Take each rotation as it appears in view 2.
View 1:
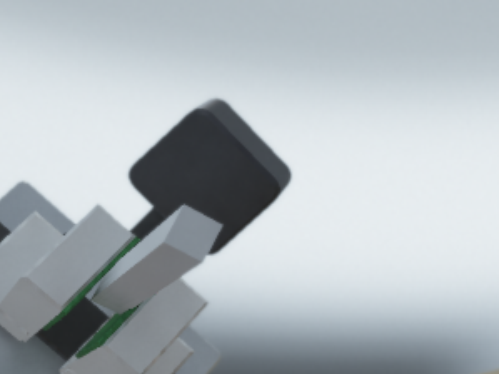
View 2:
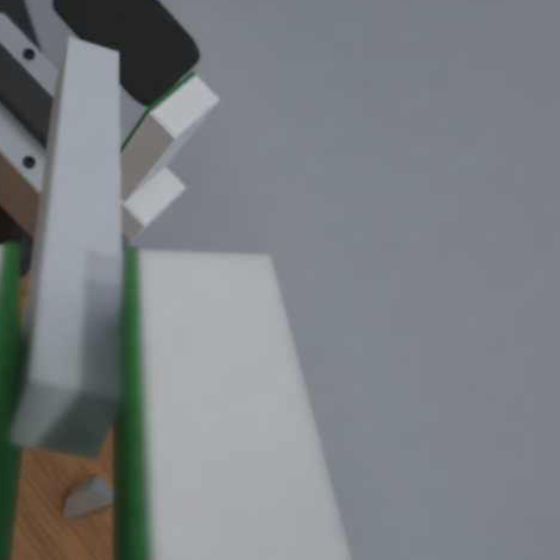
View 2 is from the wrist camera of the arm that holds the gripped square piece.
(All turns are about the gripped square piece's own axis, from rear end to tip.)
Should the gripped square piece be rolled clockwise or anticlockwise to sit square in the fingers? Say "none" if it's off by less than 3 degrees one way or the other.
anticlockwise
